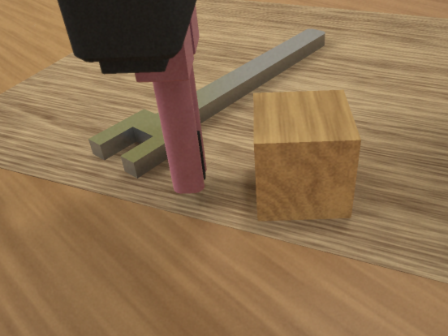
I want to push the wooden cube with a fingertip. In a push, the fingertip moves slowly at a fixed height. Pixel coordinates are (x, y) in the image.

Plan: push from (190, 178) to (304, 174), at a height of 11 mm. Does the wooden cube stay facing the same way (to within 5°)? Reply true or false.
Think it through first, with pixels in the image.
In the image, it goes mostly right.
The center of mass is at (301, 154). Projected to the push's height, it's at (300, 174).
The push's line passes through the center of mass.
Pushing right, through the center of mass, slides it with almost no turn.
Answer: true
